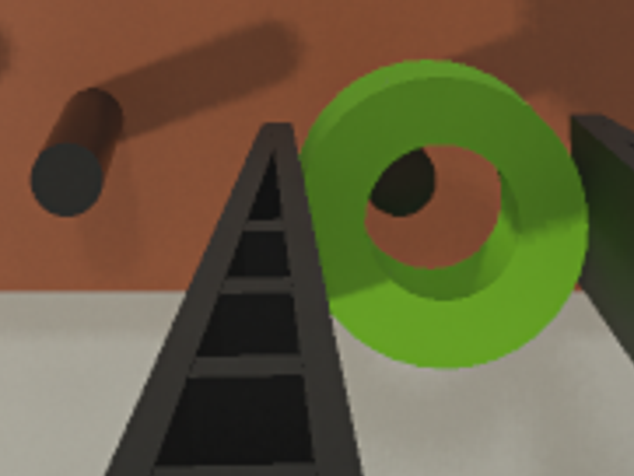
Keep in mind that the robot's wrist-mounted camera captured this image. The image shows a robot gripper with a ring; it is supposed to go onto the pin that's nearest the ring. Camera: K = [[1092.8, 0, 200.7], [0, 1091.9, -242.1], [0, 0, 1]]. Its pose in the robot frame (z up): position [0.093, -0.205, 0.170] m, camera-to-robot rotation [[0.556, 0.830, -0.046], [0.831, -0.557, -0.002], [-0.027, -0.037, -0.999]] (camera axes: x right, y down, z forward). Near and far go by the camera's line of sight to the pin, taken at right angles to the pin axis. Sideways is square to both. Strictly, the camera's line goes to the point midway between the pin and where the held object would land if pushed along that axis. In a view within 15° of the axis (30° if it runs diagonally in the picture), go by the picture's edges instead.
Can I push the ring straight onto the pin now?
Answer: Yes. It's lined up and straight, so guide it straight on.
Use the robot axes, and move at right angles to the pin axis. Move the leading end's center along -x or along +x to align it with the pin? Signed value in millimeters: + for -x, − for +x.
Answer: 0.7
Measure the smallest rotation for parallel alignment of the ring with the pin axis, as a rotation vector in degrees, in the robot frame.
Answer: [0, 0, 0]
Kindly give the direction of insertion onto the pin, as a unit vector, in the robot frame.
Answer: [0.00, 0.00, -1.00]
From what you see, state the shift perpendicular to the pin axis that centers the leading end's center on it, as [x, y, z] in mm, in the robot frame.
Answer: [-0.7, -2.1, 0.0]
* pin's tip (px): (399, 179)
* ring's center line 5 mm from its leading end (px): (437, 213)
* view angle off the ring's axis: 22°
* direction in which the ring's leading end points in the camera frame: [0.03, 0.04, 1.00]
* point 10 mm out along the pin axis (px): (414, 213)
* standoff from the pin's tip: 6.7 mm
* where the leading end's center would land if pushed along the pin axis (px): (418, 173)
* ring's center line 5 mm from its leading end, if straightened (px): (437, 213)
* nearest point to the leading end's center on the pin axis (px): (409, 201)
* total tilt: 0°
